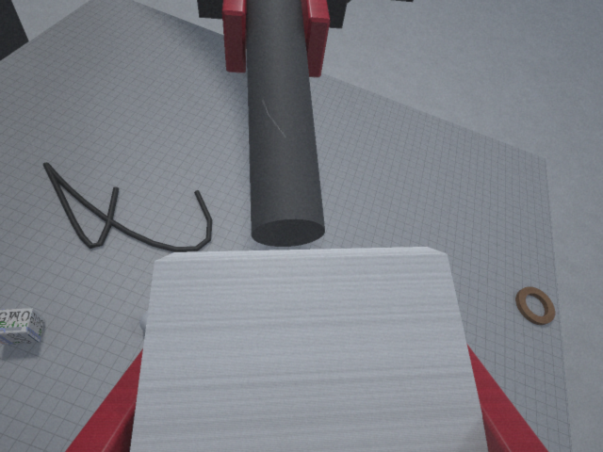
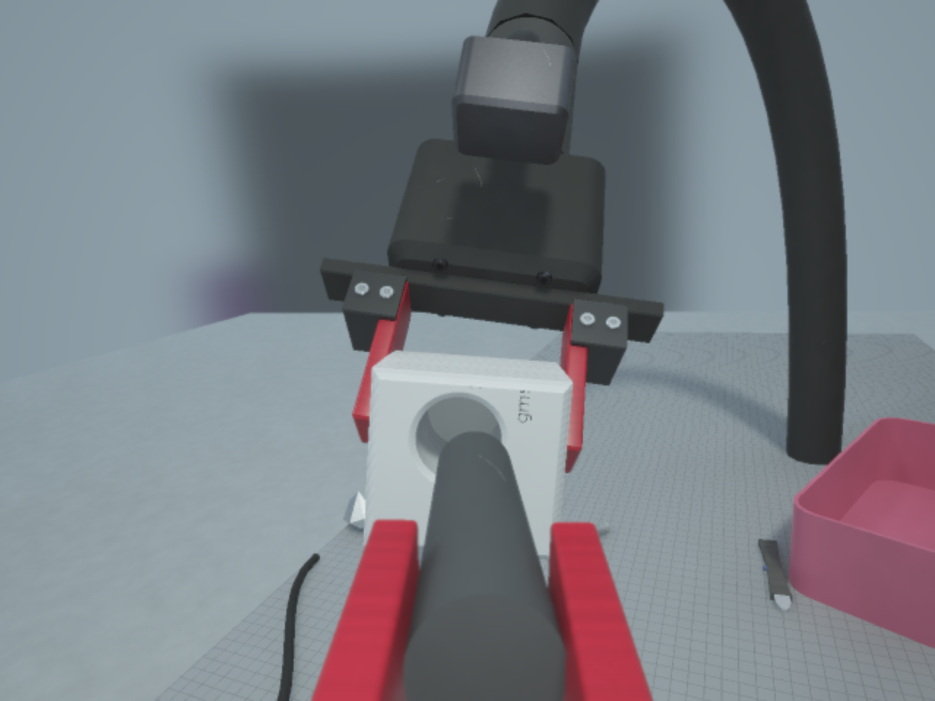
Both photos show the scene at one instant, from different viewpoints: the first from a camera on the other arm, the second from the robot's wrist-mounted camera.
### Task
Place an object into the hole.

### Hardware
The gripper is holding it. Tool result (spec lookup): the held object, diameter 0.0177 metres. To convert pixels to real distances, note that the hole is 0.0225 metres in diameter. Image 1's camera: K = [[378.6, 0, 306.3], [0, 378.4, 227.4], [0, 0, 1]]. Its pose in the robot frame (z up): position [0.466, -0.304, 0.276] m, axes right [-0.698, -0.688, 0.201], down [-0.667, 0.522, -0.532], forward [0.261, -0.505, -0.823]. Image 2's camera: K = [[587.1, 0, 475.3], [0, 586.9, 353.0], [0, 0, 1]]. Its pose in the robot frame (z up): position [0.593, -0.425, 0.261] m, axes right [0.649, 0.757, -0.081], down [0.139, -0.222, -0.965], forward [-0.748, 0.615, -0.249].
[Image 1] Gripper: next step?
Swing the object's rear end 2.4 degrees away from the camera, pivoting on its tip. Shift the object 5 mm right and 3 mm towards the camera. Then slide it straight in.
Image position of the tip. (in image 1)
(288, 234)
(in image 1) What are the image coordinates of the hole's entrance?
(310, 273)
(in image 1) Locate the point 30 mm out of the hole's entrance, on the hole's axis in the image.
(304, 160)
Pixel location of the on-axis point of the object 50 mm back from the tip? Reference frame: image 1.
(278, 73)
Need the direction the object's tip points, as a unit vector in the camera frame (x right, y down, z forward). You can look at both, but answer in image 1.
[0.08, 0.92, -0.38]
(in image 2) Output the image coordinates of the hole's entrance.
(458, 441)
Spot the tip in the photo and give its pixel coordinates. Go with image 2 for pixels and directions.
(474, 467)
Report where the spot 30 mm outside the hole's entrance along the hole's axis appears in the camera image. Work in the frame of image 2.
(451, 481)
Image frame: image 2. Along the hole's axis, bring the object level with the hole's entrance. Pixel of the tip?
(475, 453)
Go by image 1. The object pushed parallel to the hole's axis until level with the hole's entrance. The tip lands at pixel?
(289, 278)
